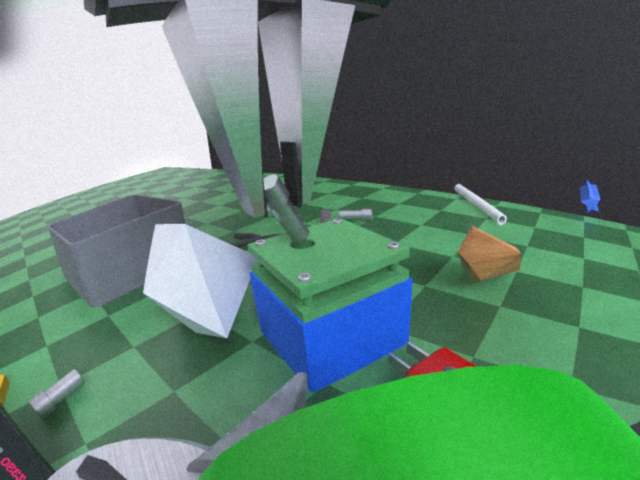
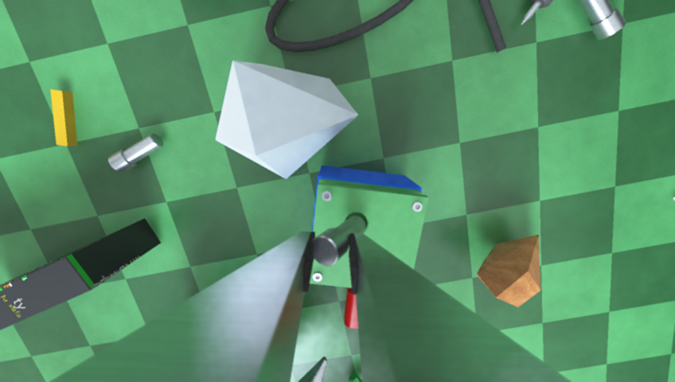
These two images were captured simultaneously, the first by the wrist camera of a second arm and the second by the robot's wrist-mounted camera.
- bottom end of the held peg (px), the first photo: (301, 236)
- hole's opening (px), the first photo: (302, 243)
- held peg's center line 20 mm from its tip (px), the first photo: (281, 207)
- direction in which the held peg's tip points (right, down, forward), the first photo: [0.43, 0.68, 0.59]
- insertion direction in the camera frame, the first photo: [0.08, 0.92, 0.38]
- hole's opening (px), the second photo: (356, 223)
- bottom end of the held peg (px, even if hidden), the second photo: (356, 224)
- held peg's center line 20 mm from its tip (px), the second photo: (339, 238)
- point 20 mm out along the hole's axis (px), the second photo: (359, 238)
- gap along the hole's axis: 3.7 mm
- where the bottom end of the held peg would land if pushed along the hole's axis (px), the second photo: (356, 222)
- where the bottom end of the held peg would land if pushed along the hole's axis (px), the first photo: (301, 242)
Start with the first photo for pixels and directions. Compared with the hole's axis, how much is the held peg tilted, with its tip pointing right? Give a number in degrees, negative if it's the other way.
+22.9
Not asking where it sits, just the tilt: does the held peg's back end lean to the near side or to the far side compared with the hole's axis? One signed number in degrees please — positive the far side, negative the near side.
-16.0
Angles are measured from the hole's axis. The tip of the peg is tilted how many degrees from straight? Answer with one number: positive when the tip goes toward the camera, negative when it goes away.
-16.0°
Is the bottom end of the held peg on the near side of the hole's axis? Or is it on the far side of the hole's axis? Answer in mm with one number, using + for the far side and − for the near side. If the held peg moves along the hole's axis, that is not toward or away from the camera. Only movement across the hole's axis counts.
+0.7
